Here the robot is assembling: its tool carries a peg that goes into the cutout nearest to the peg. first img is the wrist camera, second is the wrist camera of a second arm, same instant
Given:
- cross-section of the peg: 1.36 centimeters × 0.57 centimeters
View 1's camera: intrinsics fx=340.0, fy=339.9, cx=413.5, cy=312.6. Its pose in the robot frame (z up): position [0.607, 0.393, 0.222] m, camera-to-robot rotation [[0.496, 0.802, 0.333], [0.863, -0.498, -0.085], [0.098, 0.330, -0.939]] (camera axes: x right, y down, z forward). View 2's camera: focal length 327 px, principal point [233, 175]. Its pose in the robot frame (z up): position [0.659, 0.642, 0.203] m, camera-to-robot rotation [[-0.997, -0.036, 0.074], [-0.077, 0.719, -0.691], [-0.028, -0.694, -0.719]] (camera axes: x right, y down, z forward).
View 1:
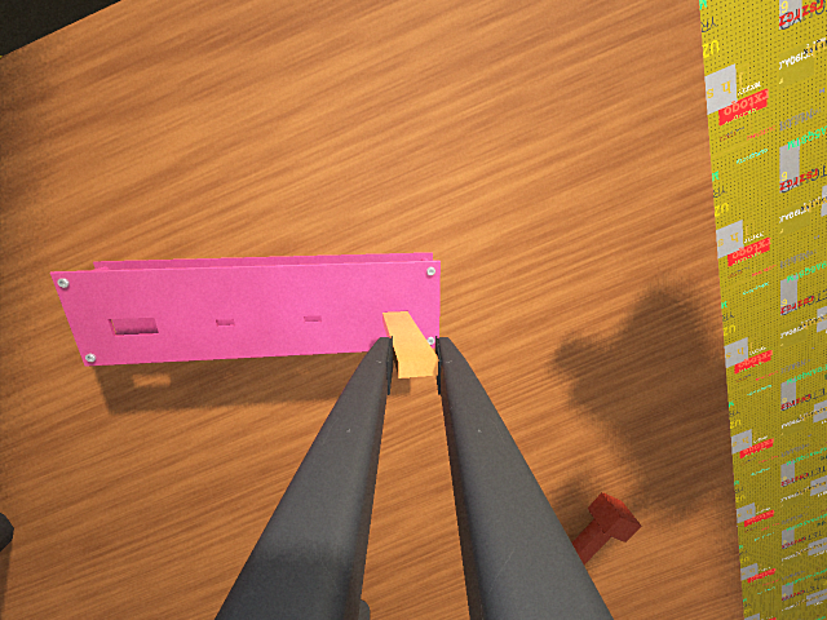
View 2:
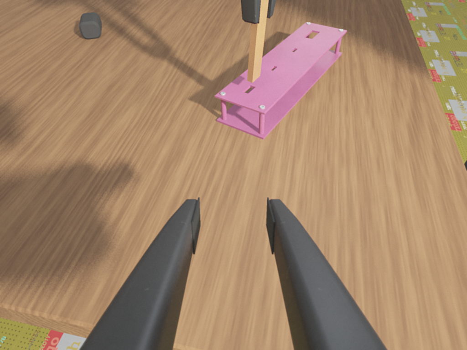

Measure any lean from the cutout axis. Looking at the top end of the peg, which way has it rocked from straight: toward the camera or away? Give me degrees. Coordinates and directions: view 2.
Toward the camera, 6.5°

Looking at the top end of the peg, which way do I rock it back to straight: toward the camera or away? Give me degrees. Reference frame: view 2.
Away from the camera, 6.5°

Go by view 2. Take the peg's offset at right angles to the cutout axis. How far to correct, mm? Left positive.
3.9 mm

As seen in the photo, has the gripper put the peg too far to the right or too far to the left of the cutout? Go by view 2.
It has put it too far to the right.

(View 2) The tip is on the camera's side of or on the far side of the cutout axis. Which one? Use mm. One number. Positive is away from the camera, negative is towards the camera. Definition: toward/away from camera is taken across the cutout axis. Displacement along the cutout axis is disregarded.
-0.8

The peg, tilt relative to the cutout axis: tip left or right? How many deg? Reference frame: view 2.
left, 3.6°

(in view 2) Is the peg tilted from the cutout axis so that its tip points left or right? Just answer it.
left
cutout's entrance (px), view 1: [396, 315]
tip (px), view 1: [395, 316]
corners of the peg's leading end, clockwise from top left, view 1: [382, 312], [407, 311], [407, 321], [382, 322]
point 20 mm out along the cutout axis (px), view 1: [398, 328]
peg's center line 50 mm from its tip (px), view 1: [408, 345]
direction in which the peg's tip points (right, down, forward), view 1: [-0.16, -0.22, 0.96]
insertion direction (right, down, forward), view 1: [-0.10, -0.33, 0.94]
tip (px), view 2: [253, 78]
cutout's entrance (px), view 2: [249, 89]
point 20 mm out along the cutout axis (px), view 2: [249, 70]
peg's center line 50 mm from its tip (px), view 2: [258, 25]
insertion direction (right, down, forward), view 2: [0.03, 0.69, 0.72]
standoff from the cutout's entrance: 12.3 mm
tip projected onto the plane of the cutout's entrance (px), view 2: [253, 89]
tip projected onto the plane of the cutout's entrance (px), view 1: [394, 309]
